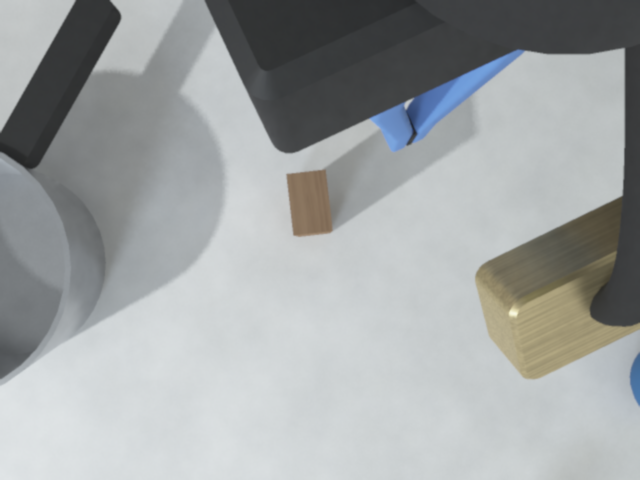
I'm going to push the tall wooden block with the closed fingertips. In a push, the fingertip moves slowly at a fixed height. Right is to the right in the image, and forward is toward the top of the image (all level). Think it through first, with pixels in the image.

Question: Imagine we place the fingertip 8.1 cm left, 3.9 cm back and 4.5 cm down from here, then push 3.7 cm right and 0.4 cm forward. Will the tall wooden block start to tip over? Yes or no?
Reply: Center of mass: [310, 207]
Path: [260, 211] to [320, 204]
The push is 5.6 cm up, and the edge of the base is 1.1 cm past the center of mass.
Tipping takes table friction over about 0.2, and most tables have more.
Answer: Yes
